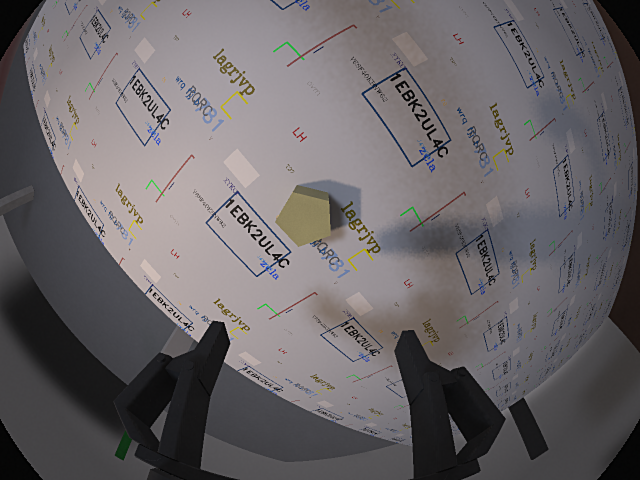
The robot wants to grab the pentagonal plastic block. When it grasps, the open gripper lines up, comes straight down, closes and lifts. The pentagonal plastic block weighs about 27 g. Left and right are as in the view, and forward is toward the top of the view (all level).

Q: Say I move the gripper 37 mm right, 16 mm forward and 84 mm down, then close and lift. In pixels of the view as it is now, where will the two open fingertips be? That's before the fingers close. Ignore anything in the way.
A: (307, 239) and (415, 244)

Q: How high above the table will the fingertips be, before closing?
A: 18 mm

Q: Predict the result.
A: A finger hits the pentagonal plastic block on the way in.

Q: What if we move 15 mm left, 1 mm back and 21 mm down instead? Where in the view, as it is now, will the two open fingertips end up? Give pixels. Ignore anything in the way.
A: (216, 307) and (364, 318)

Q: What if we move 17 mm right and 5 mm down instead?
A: (260, 329) and (424, 331)

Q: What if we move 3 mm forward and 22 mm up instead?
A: (211, 363) and (410, 373)

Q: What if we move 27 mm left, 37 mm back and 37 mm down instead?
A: (222, 328) and (339, 338)
